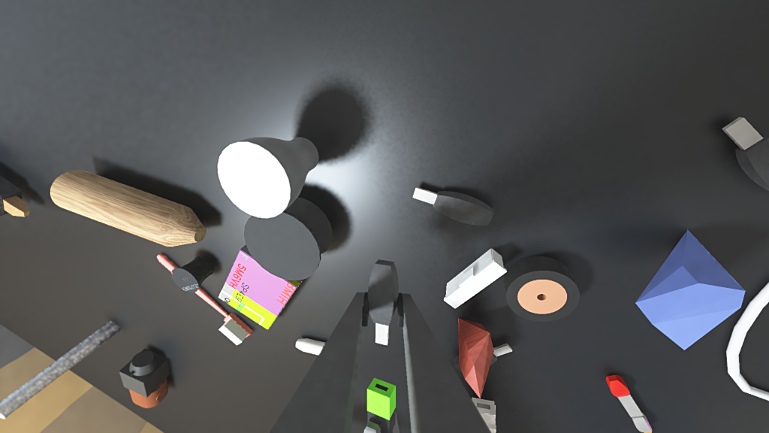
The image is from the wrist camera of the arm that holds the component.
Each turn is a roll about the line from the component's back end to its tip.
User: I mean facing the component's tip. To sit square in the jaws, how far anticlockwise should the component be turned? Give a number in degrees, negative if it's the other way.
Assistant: -17
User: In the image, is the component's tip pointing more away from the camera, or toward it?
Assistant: Away
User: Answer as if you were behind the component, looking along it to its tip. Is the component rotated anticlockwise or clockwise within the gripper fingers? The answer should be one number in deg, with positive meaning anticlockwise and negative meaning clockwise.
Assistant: -17
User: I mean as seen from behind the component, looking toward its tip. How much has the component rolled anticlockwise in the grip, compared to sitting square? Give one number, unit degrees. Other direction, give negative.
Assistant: -17
